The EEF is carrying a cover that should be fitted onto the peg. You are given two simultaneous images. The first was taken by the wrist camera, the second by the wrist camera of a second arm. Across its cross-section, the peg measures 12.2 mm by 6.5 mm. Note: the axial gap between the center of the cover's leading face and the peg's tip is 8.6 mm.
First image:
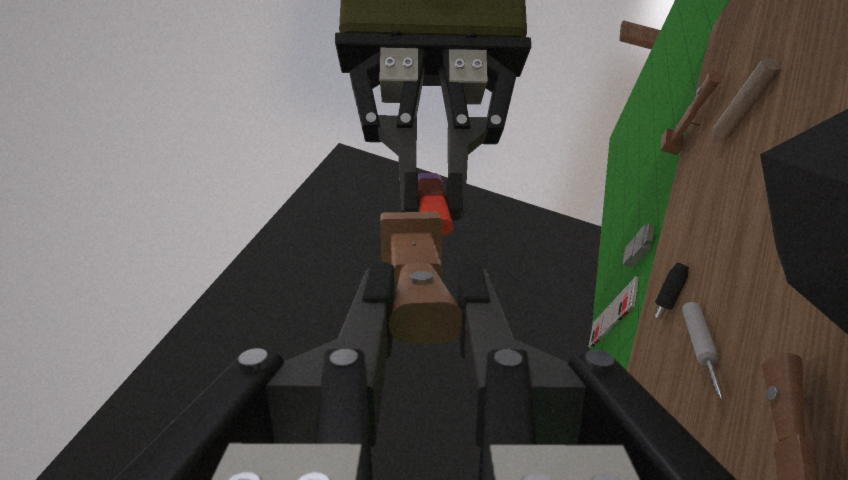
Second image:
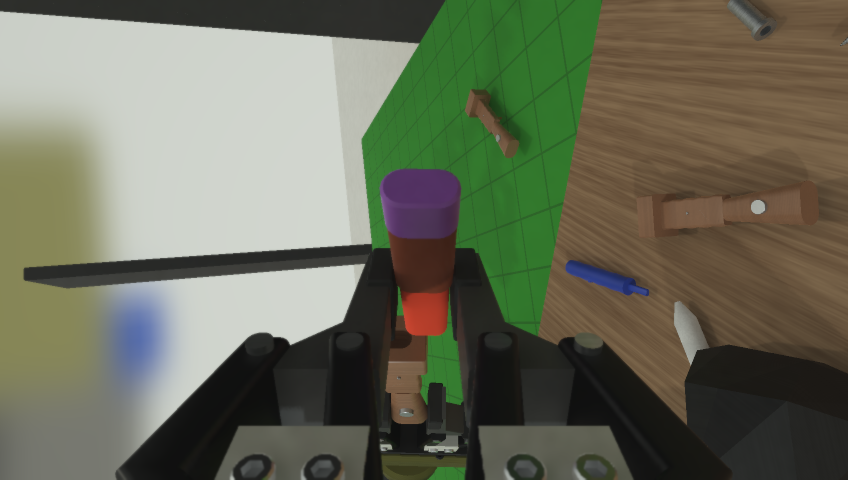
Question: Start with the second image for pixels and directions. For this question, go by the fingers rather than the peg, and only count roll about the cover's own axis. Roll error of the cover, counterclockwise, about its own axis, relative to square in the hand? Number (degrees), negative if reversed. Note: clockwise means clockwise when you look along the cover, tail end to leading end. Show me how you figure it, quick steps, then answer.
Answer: Across its leading end, its midline runs from (357, 338) to (426, 338)
Square in the fingers, that would run from (357, 338) to (426, 337)
So it's rolled about 0°
Answer: 0
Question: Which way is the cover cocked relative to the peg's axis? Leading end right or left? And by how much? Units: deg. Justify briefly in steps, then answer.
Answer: Leading end at (391, 338)
50 mm back along its center line: (404, 392)
If it were straight, that would be at (401, 378)
The difference has a component of 1.8 px right
At about 2.56 px/mm, that's 1.8 / 2.56 = 0.7 mm
Its tail end leans asin(0.7 / 50) = 1° that way, so its leading end points left
Answer: Left, 1°
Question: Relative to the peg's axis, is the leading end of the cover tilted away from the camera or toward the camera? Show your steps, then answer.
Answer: Leading end at (391, 338)
50 mm back along its center line: (404, 392)
If it were straight, that would be at (401, 378)
The difference has a component of 14.4 px toward the camera
At about 2.59 px/mm, that's 14.4 / 2.59 = 5.6 mm
Its tail end leans asin(5.6 / 50) = 6° that way, so its leading end points away from the camera
Answer: Away
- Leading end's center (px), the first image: (410, 232)
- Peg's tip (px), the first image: (437, 227)
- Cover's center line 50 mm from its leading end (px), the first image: (419, 280)
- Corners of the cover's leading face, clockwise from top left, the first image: (380, 212), (438, 211), (438, 252), (381, 253)
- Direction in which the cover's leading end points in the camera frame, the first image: [-0.08, -0.27, 0.96]
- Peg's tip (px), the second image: (426, 324)
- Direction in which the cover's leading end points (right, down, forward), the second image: [-0.05, -0.58, -0.81]
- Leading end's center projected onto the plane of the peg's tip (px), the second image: (389, 328)
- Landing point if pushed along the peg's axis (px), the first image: (409, 224)
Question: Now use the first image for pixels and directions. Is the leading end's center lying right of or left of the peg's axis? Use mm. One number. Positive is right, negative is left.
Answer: -10.4
